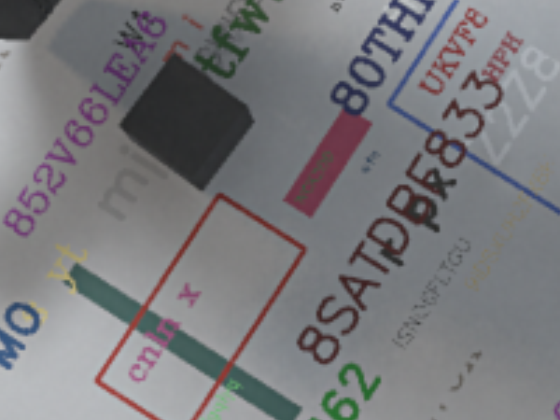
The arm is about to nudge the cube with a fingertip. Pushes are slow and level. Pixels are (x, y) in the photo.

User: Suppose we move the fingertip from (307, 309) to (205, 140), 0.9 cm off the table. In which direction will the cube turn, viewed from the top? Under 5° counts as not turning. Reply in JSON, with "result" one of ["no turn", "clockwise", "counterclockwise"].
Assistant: {"result": "no turn"}
